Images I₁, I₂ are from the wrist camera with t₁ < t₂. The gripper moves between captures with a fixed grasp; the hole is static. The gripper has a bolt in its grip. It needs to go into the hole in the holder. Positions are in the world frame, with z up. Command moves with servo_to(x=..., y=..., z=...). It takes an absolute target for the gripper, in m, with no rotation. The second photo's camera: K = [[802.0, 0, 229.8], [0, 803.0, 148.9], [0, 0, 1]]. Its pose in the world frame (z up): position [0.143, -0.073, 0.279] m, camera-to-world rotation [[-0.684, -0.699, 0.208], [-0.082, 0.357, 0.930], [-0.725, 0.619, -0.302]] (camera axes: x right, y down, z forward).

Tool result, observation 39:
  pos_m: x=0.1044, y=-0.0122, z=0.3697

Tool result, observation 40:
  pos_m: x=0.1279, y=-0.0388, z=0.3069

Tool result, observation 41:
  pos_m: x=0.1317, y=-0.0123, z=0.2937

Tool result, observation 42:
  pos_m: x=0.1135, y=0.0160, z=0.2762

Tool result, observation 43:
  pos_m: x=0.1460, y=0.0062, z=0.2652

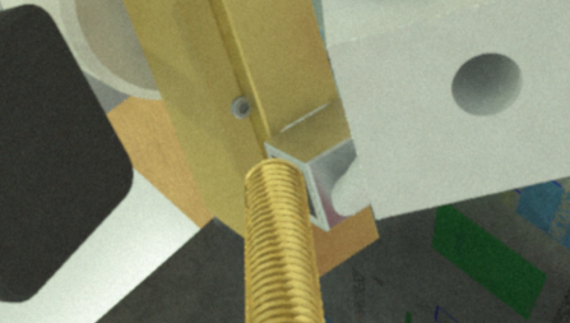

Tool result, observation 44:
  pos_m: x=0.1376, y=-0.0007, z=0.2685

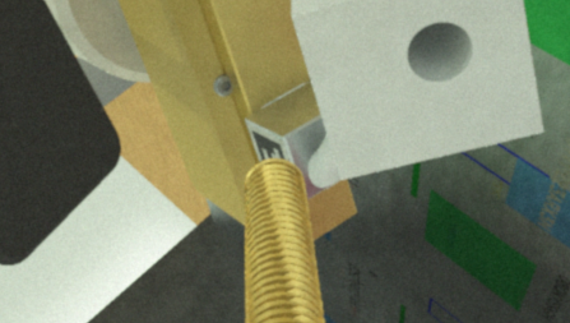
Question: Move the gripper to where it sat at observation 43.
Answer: servo_to(x=0.1460, y=0.0062, z=0.2652)
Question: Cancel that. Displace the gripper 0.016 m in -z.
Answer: servo_to(x=0.1376, y=-0.0007, z=0.2525)
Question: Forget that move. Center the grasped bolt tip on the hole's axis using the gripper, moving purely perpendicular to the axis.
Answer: servo_to(x=0.1261, y=-0.0114, z=0.2486)
